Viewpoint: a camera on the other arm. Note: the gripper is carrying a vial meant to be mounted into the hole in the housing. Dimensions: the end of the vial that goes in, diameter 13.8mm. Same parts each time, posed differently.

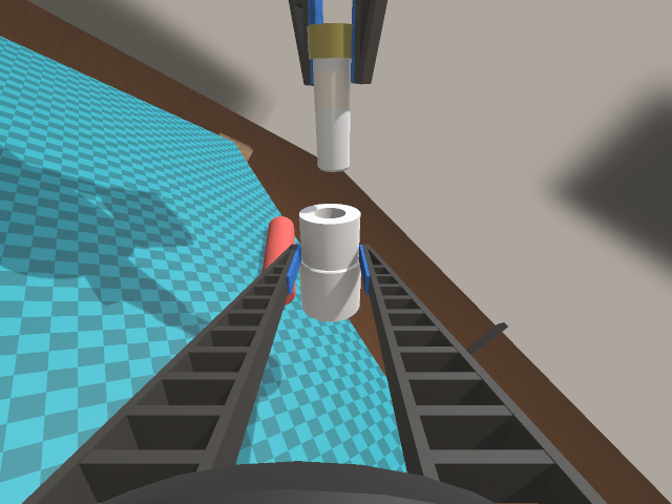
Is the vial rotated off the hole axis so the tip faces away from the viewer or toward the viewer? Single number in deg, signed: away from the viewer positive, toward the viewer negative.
5.4

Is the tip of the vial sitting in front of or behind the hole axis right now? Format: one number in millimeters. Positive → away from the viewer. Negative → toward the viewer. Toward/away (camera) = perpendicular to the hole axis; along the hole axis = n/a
3.0

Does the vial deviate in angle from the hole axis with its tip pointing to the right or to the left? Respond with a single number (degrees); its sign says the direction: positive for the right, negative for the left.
1.0

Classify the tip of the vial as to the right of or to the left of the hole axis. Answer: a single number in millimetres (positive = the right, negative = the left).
1.9

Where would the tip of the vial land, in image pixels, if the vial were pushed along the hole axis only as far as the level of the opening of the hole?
(333, 210)

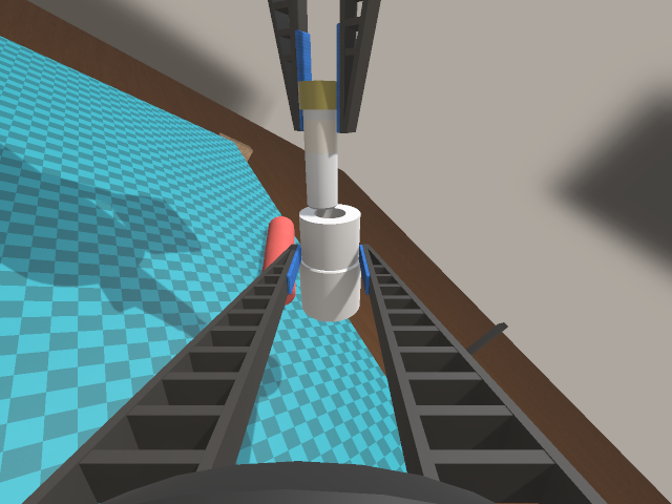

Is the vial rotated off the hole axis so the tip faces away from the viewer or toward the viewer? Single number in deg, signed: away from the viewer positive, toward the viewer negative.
0.0

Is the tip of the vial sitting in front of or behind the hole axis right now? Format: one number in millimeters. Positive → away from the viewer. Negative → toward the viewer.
1.6

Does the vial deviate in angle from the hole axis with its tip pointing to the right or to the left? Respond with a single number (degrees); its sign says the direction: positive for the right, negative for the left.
0.0

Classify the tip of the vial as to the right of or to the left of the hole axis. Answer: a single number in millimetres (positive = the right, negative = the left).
-3.3

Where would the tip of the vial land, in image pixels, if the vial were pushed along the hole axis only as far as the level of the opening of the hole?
(322, 211)
